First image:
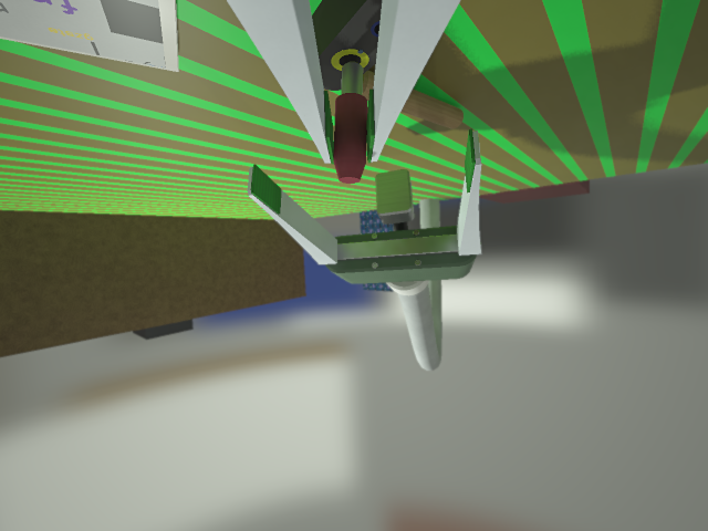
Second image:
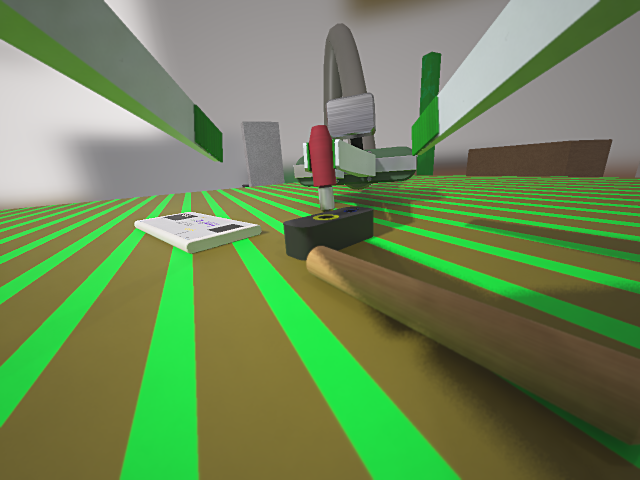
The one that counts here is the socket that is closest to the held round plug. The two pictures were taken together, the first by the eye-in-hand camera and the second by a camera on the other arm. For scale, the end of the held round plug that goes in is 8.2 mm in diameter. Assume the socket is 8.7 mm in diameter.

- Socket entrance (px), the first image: [350, 61]
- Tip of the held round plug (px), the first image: [352, 66]
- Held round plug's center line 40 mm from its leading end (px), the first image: [349, 169]
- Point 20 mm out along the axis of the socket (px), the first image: [352, 114]
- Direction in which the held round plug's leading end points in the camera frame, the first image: [0.03, -1.00, 0.04]
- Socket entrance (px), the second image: [325, 217]
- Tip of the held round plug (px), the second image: [327, 211]
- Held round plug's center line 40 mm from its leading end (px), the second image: [319, 135]
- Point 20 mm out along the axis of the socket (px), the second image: [323, 180]
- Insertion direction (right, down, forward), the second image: [0.06, 0.96, 0.29]
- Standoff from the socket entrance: 3.0 mm
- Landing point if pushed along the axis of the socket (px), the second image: [328, 216]
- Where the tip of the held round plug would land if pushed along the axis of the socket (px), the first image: [352, 58]

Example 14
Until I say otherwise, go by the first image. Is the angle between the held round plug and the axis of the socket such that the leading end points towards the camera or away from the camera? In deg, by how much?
Away, 6°

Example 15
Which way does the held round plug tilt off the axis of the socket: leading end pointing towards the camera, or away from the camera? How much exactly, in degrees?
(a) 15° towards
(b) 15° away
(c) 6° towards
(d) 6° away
d

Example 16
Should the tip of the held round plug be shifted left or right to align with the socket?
Left

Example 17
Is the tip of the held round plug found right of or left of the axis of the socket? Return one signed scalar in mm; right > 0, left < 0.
0.9

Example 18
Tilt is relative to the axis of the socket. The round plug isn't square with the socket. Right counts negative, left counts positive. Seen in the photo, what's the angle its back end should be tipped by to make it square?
-4°

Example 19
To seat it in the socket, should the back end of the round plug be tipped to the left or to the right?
right

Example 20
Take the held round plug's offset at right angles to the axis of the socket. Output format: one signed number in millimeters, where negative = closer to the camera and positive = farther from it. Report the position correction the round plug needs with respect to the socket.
1.7

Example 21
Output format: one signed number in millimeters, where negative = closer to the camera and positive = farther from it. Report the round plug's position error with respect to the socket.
-1.7

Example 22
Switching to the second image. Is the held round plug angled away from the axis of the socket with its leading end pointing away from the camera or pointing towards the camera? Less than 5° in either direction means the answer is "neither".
Towards
